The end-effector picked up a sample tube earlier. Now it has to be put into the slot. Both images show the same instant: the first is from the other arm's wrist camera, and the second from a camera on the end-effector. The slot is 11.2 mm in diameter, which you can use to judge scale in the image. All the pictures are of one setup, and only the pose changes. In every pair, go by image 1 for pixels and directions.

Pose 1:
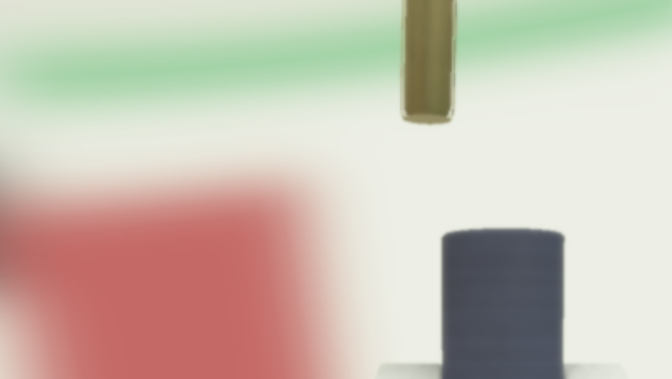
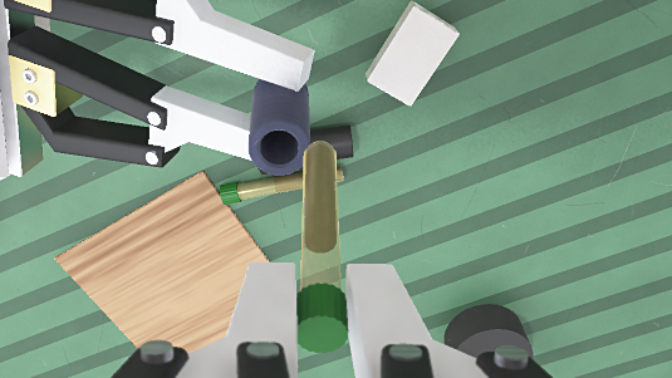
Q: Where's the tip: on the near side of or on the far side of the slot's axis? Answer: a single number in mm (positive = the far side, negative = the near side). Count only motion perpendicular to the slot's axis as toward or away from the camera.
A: 9
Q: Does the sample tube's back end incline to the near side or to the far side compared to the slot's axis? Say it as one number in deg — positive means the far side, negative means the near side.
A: -0.9

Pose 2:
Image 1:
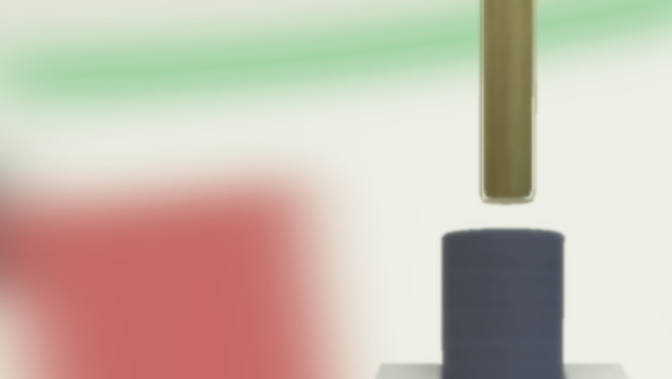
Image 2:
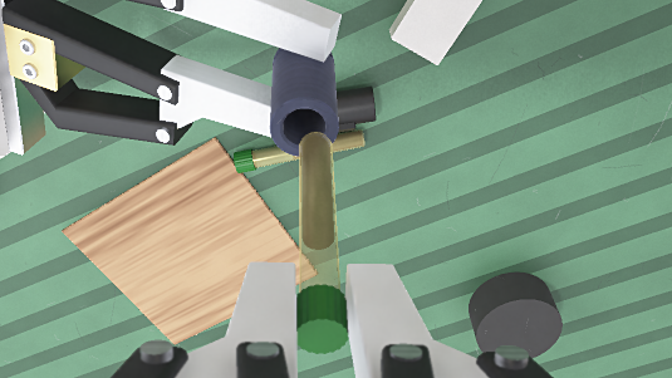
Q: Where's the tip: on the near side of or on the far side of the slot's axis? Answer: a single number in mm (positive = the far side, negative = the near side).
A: 3
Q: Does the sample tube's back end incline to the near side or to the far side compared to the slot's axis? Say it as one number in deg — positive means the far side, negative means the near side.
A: 0.0

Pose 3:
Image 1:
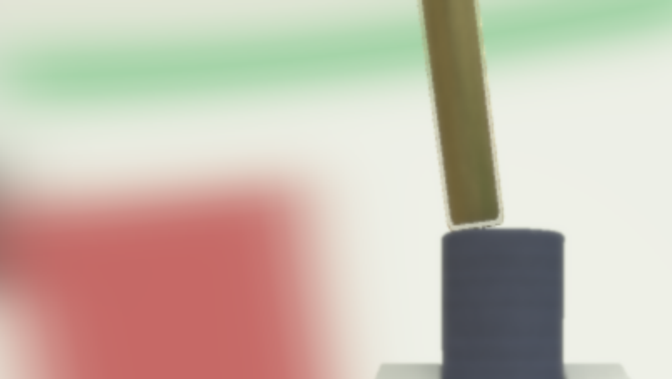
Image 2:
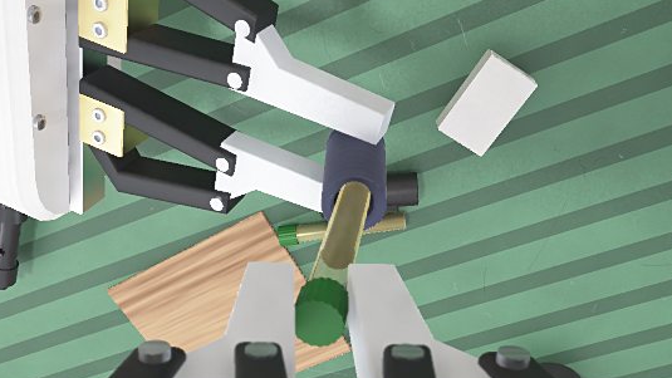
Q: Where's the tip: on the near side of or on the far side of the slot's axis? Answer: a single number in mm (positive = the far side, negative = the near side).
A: -1
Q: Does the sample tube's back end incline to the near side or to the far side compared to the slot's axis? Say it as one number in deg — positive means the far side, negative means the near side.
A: -8.1

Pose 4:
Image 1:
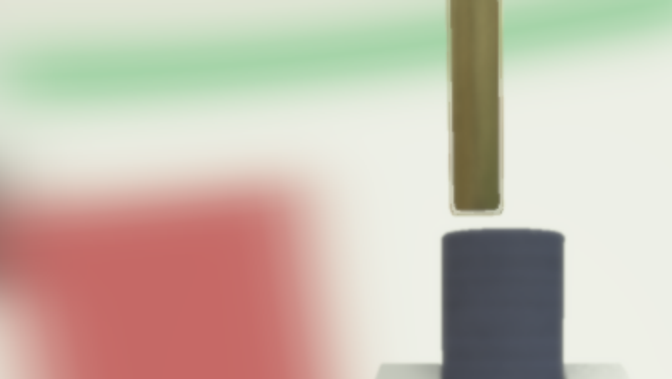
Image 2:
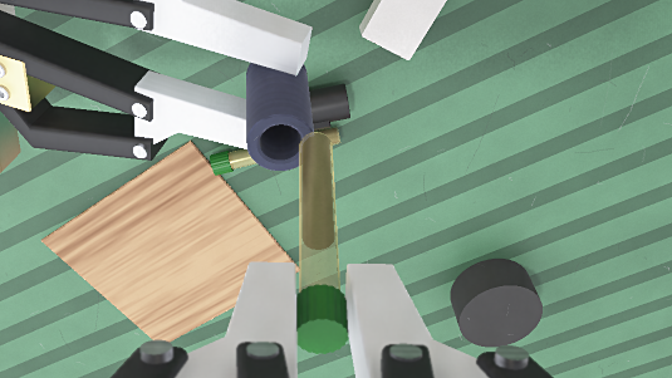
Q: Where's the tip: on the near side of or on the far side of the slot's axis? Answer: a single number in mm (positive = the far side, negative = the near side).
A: 8
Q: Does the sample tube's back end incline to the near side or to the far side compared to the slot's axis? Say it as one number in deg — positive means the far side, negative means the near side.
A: -3.3
